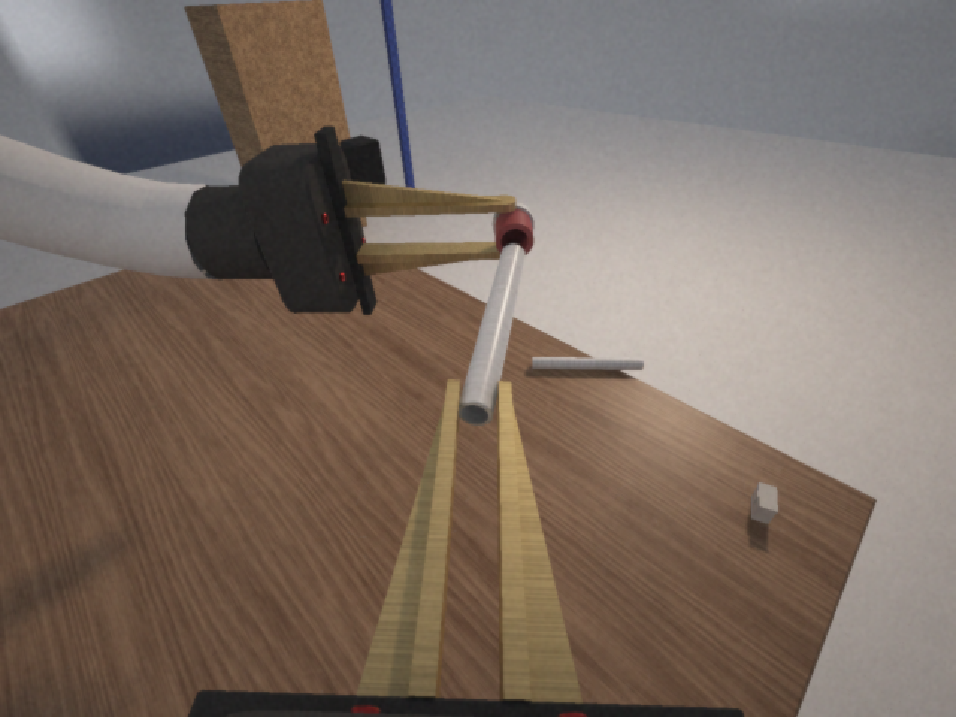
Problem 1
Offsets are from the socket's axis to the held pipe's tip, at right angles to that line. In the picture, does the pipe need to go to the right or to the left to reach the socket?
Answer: It needs to go to the right.

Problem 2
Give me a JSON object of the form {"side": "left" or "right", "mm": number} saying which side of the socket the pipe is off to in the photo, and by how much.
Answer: {"side": "left", "mm": 1.3}

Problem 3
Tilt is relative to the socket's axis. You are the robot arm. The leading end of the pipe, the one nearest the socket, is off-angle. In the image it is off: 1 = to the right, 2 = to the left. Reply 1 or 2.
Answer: 1

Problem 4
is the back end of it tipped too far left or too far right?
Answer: left

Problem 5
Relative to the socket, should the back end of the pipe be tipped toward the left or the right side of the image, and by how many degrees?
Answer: Toward the right side, 9 degrees

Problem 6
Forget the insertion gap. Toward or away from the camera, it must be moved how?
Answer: Toward the camera

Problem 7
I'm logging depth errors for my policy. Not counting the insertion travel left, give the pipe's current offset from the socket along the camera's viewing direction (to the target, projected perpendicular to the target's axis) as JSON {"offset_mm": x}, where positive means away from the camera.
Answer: {"offset_mm": 3.3}

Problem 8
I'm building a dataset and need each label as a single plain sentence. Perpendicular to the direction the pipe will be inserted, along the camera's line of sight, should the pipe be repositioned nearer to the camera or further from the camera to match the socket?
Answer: It should be repositioned nearer to the camera.
